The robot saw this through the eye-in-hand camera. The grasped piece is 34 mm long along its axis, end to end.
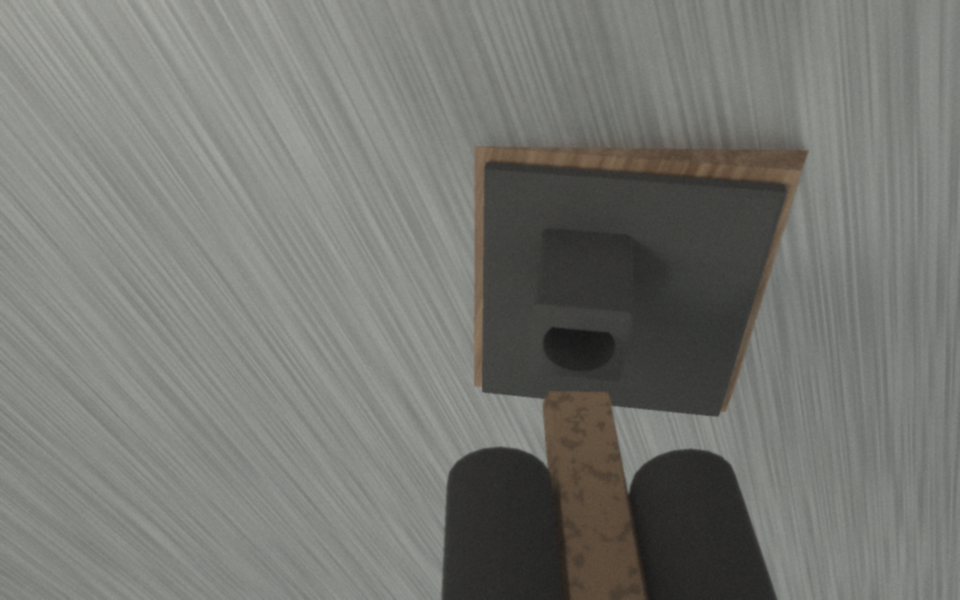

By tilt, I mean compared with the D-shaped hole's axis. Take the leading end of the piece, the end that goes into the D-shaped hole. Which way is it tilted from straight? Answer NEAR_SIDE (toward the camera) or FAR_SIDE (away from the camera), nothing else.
FAR_SIDE
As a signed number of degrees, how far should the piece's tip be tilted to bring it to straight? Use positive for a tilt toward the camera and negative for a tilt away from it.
+6°
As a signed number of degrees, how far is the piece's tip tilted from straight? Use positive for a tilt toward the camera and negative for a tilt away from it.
-6°
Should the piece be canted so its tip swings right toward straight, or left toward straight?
Right
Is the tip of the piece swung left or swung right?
It's swung left.
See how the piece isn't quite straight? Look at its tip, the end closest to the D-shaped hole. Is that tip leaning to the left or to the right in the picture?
Left
